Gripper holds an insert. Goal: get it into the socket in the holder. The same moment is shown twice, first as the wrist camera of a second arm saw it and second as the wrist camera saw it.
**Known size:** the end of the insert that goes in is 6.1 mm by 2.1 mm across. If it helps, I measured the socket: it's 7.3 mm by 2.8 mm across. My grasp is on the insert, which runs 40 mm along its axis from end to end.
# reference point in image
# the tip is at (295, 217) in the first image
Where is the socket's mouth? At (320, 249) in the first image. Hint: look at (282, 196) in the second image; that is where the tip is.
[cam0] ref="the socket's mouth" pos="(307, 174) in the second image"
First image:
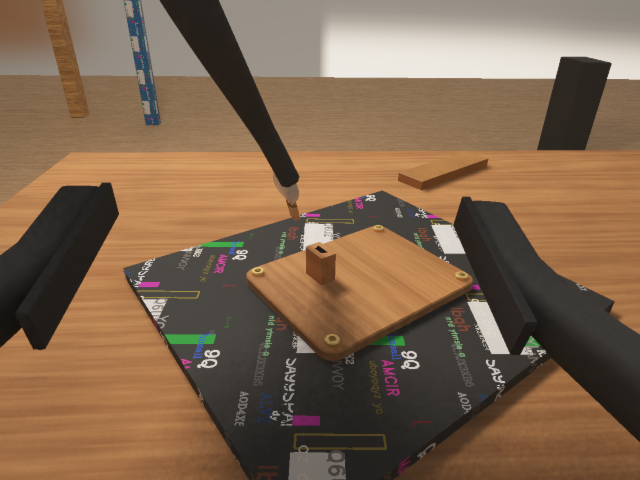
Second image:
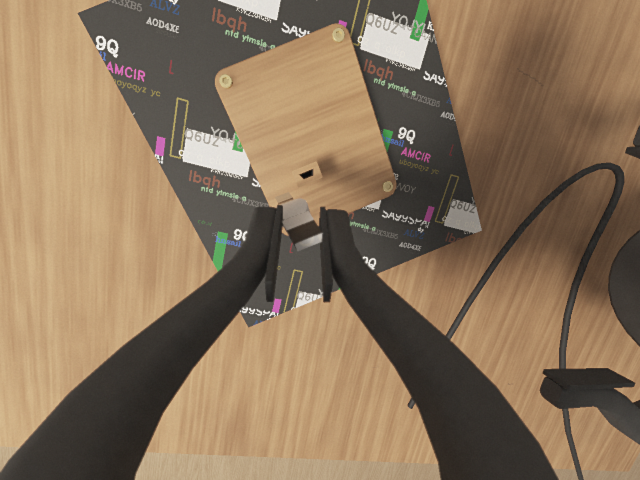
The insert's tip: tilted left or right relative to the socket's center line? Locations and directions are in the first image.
right
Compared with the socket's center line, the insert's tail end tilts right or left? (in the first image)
left
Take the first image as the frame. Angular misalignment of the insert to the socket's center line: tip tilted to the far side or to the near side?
far side
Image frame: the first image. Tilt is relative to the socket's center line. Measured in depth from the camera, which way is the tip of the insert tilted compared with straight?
Away from the camera
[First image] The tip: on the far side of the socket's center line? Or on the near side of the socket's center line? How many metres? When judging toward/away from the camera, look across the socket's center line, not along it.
far side, 0.0087 m
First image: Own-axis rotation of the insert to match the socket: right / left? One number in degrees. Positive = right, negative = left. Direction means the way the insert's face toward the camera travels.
+3.7
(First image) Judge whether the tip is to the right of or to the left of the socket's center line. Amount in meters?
left, 0.0110 m
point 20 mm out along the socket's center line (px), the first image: (321, 207)
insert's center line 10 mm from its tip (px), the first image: (290, 199)
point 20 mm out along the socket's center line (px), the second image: (310, 175)
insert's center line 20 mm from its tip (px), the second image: (293, 215)
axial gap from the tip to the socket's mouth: 0.0113 m
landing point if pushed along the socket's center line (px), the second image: (283, 194)
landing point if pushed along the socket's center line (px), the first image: (295, 239)
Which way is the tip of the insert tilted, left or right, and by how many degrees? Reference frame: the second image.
Left, 12.7 degrees
